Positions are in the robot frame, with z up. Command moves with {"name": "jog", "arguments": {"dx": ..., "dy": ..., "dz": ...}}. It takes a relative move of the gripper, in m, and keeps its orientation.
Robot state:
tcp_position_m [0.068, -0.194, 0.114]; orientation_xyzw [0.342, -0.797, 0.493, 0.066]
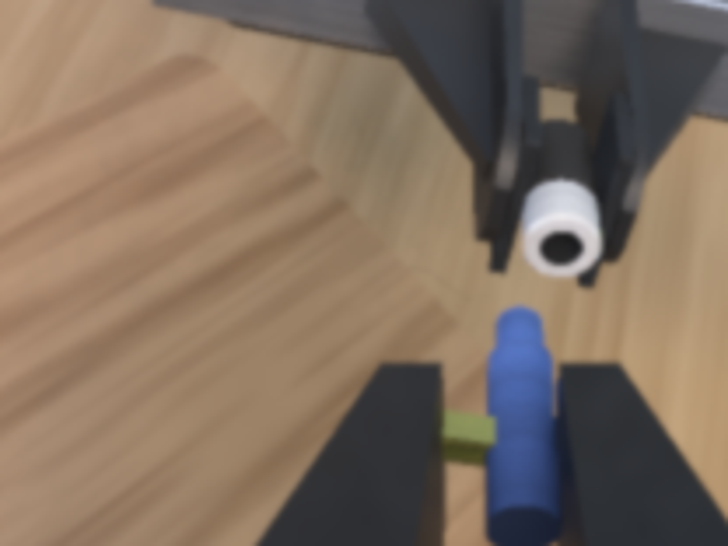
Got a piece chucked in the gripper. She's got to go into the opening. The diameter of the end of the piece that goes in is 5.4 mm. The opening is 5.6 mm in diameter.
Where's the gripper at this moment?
[0.068, -0.194, 0.114]
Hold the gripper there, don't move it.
{"name": "jog", "arguments": {"dx": 0.000, "dy": 0.000, "dz": 0.000}}
